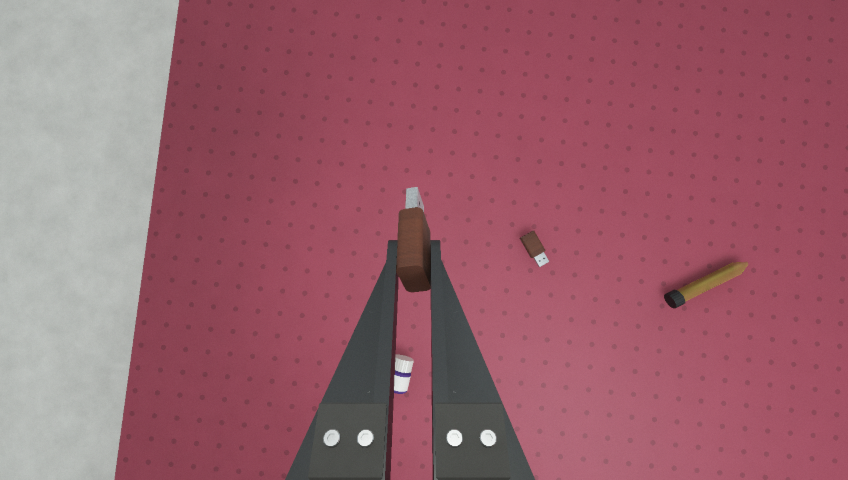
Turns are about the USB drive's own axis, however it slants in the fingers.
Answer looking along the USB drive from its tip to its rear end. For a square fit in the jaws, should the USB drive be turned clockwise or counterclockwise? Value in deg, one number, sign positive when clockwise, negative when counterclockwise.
-12

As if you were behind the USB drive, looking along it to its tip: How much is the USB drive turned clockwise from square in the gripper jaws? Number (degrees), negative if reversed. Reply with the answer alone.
-12

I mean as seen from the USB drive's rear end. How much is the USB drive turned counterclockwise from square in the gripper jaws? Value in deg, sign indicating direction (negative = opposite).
12
